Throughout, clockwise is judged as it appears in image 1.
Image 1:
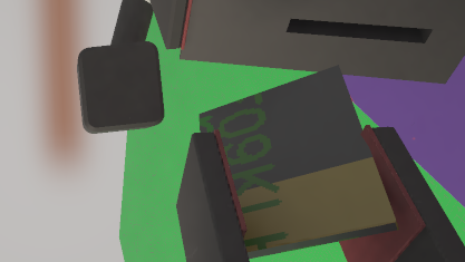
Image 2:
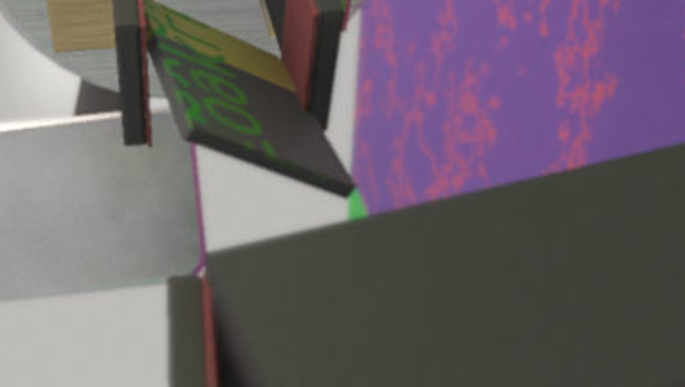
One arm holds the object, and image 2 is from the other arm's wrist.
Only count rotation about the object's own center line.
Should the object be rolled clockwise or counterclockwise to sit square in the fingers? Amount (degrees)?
32 deg clockwise
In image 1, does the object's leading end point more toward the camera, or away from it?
away
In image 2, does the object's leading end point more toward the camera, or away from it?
toward
